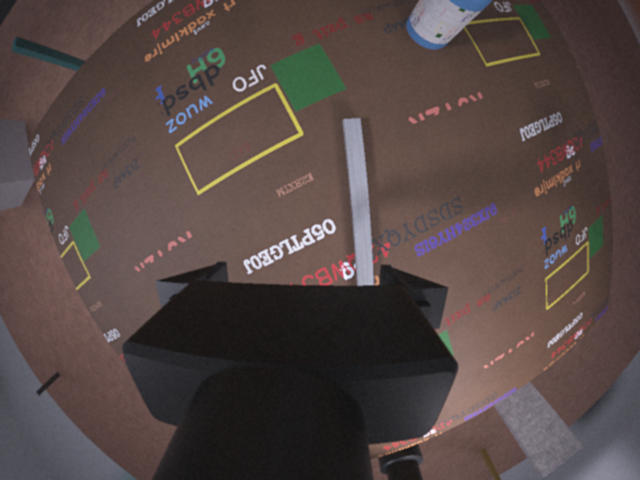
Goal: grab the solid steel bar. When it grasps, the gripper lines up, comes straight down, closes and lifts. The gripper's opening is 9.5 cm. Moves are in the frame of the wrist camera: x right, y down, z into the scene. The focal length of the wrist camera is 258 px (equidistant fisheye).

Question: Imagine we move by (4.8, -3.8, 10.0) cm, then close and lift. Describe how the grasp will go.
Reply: It's held firmly, and lifts cleanly.

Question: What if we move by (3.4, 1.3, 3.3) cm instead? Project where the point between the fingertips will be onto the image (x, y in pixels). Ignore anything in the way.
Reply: (351, 286)

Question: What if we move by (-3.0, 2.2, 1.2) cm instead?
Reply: (259, 305)
